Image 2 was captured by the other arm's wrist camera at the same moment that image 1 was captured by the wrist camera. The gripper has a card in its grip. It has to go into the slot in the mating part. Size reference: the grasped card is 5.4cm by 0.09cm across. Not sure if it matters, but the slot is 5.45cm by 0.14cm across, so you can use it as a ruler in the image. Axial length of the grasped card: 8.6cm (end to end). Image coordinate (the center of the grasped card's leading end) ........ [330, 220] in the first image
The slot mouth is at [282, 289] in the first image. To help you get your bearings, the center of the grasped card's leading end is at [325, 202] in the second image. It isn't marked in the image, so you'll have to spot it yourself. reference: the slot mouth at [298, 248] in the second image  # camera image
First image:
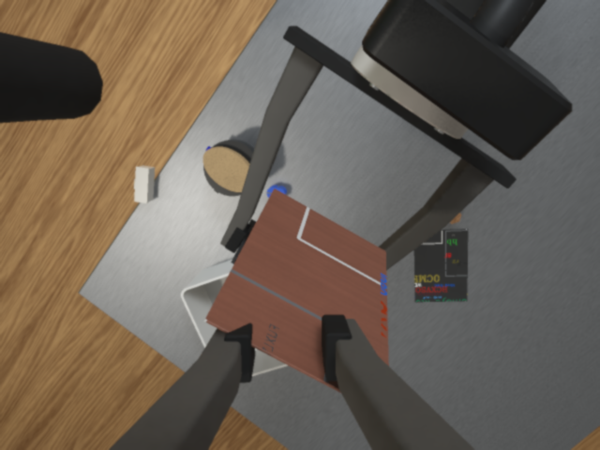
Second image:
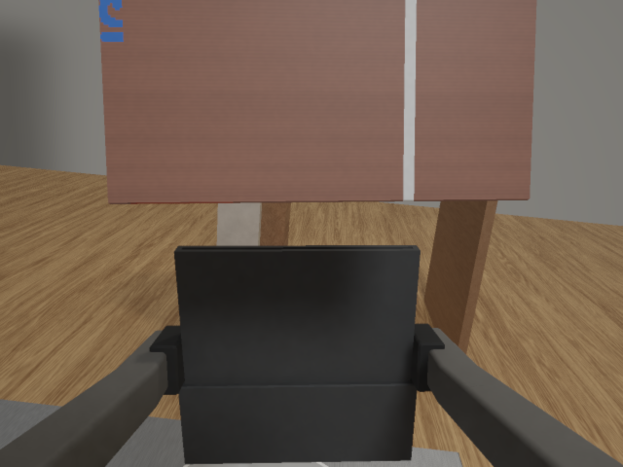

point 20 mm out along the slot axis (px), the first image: [279, 307]
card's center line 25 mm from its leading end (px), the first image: [324, 250]
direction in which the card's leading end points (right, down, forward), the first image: [0.15, -0.45, 0.88]
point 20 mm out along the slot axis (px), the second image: [297, 163]
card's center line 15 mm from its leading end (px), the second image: [324, 82]
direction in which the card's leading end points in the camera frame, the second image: [0.01, 1.00, 0.09]
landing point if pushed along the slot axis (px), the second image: [323, 357]
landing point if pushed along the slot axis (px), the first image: [329, 207]
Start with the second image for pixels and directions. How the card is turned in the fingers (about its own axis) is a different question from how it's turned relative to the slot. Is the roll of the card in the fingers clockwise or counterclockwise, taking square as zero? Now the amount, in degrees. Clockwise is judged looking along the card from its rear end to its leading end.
28 deg clockwise
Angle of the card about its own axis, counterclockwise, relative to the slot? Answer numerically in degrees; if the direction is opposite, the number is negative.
3
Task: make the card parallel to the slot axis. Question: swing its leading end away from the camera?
yes
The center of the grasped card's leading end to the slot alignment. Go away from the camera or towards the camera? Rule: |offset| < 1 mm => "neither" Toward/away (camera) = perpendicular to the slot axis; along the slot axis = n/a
away
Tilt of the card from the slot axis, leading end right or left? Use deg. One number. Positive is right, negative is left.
1
